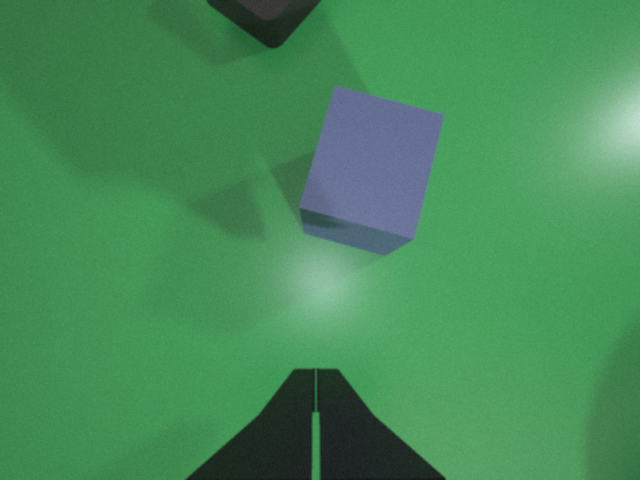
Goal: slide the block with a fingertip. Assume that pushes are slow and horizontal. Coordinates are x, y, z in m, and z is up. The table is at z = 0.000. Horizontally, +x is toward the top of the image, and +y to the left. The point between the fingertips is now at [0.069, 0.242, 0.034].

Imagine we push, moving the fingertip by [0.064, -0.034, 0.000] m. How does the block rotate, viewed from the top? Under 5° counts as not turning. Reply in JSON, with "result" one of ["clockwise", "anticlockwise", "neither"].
{"result": "anticlockwise"}

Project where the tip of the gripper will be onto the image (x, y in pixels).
[411, 186]

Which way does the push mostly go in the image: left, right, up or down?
up
